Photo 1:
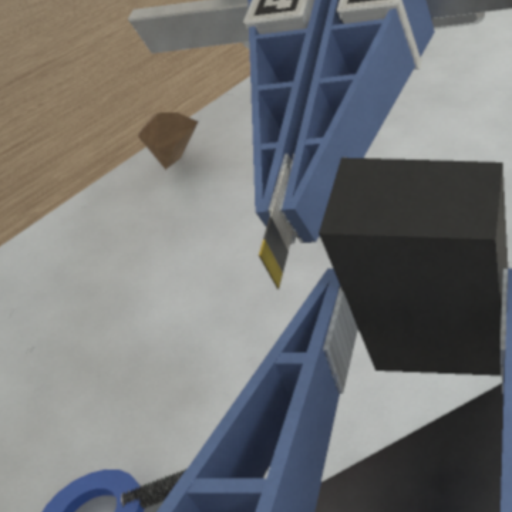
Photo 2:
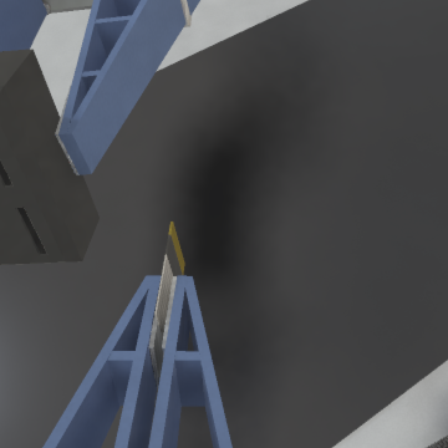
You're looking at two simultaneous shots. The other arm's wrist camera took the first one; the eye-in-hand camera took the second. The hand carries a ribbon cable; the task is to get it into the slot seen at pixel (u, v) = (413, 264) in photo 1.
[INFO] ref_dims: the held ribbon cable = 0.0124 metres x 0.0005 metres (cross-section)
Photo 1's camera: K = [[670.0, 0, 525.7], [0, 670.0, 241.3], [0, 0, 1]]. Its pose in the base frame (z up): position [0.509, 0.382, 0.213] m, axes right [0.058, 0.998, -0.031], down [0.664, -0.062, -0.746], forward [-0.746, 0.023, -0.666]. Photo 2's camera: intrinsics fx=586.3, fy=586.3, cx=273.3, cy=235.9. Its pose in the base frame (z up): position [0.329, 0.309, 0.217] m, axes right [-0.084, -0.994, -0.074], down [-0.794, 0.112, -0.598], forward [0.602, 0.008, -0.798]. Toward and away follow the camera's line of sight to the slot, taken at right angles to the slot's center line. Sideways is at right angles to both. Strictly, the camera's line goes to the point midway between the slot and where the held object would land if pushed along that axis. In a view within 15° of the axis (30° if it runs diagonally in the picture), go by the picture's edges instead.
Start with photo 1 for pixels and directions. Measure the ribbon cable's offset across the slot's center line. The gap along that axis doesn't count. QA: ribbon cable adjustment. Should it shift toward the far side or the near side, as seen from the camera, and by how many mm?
Near side, 15.7 mm

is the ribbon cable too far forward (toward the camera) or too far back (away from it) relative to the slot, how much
too far back, 15.7 mm

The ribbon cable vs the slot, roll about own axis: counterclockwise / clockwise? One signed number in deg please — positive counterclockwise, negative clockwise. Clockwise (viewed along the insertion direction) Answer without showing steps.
0

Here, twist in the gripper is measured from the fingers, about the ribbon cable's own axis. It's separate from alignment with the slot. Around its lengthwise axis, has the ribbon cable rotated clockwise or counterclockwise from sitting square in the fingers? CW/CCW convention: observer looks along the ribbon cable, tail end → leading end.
Counterclockwise

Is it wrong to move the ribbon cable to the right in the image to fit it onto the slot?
No

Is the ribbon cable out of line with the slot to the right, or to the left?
left

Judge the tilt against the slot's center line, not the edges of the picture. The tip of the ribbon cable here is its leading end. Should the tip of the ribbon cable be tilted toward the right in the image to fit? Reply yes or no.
no

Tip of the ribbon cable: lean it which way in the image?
Left
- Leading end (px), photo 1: x=269, y=272
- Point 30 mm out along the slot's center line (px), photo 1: x=433, y=157
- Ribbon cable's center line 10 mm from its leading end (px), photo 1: x=279, y=235
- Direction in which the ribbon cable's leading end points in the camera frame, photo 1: [0.01, 0.80, -0.60]
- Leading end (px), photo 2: x=178, y=243
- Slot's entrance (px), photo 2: x=32, y=232
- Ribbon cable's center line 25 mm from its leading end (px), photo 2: x=163, y=335
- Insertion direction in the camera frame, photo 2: [0.04, -0.67, 0.74]
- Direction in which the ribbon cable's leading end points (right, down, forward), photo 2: [-0.01, -0.67, 0.74]
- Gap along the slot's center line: 0.02 cm
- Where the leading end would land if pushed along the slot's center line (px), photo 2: x=178, y=242
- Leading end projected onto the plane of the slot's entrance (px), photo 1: x=268, y=273
